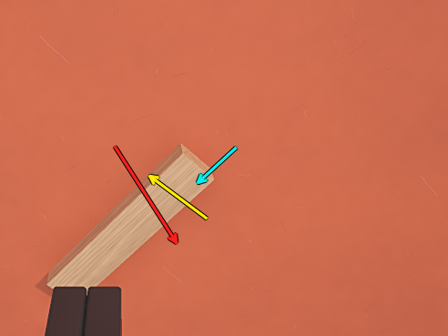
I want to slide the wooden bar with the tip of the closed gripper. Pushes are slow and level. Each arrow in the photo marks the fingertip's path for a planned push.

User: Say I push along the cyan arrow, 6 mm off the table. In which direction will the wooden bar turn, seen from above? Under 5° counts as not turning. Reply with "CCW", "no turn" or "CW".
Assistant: no turn
